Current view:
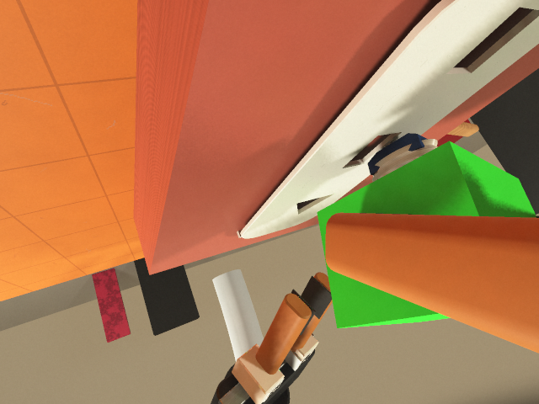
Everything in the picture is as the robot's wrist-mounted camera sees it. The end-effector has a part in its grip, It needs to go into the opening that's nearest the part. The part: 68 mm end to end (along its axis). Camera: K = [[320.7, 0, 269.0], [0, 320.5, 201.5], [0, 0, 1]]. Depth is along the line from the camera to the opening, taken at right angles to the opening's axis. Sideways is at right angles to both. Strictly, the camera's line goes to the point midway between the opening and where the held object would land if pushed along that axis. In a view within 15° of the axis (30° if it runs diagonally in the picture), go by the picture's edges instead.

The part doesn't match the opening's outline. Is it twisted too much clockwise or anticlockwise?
clockwise
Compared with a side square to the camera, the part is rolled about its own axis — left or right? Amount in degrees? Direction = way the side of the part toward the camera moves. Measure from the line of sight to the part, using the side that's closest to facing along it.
Left, 26 deg
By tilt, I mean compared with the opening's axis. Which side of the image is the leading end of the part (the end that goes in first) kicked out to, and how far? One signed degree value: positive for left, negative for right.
-10°
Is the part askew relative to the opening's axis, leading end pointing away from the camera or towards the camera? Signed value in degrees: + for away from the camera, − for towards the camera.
+14
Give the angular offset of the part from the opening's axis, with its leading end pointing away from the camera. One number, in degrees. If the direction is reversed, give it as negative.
+14
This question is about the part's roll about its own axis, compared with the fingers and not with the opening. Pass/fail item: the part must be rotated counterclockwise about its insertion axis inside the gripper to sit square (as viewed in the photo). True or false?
True
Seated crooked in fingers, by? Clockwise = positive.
+20°
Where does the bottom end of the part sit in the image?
[397, 145]
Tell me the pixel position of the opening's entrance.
[370, 151]
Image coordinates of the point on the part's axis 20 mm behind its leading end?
[410, 187]
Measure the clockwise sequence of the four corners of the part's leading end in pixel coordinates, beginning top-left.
[376, 152], [408, 133], [419, 138], [388, 157]
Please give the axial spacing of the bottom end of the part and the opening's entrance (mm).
2.6 mm
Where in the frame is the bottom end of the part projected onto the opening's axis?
[373, 156]
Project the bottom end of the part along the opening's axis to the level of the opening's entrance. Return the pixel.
[394, 140]
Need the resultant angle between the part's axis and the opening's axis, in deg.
17 deg
